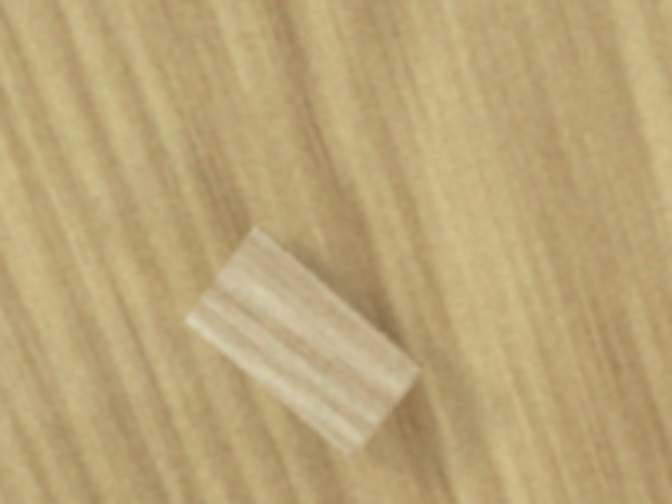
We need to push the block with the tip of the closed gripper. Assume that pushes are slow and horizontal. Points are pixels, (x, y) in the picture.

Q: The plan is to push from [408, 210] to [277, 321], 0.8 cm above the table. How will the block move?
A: It slides, and turns counterclockwise by about 40° (seen from above).
